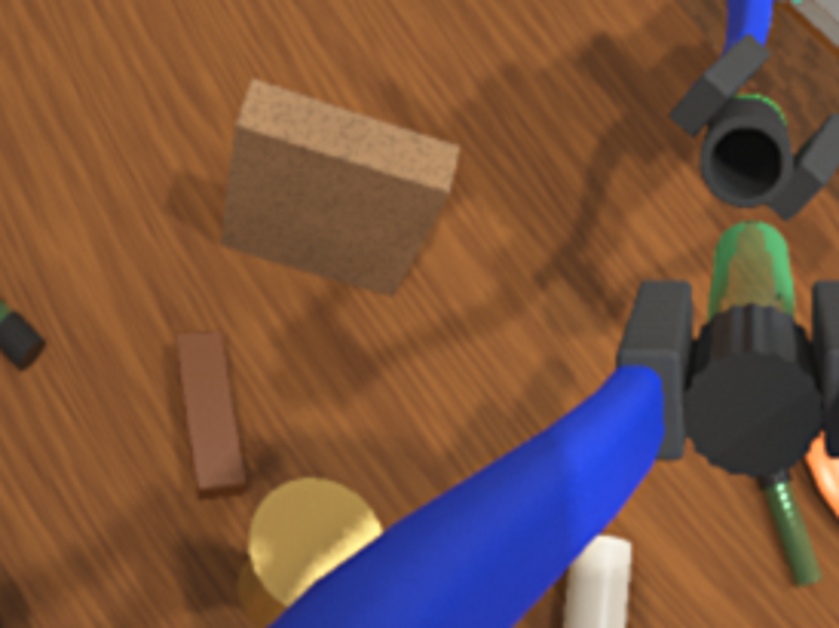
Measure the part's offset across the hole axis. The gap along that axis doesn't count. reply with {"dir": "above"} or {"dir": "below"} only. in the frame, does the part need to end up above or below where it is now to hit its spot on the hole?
{"dir": "above"}
